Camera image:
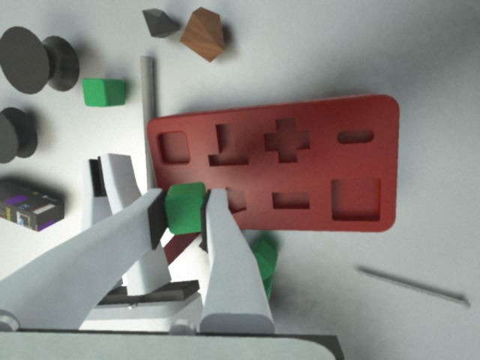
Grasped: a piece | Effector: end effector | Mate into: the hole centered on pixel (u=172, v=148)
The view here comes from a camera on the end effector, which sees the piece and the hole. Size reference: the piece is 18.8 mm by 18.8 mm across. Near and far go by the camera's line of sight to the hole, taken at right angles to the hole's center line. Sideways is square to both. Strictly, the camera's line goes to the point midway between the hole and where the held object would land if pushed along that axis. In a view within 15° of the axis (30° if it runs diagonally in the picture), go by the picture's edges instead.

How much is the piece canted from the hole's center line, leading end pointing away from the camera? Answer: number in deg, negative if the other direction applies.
18
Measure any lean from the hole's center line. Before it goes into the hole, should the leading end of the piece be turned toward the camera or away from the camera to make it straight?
toward
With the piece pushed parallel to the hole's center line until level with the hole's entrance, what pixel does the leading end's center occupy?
[208, 182]
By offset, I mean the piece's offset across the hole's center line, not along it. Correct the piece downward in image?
No
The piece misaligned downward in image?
Yes
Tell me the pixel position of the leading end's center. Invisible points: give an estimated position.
[189, 199]
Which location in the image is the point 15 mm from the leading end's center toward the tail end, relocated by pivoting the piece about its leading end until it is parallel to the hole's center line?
[176, 210]
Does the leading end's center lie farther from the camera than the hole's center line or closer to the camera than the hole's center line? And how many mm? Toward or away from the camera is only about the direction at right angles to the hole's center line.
9 mm closer
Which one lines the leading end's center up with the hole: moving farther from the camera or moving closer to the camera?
farther
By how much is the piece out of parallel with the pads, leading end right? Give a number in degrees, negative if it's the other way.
-7
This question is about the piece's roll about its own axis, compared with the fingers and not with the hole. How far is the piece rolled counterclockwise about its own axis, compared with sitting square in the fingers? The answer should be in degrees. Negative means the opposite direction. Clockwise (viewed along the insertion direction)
5
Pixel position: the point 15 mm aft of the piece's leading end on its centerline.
[187, 210]
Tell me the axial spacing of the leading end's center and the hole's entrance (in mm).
29
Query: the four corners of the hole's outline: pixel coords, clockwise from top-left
[156, 134], [184, 131], [189, 163], [161, 164]
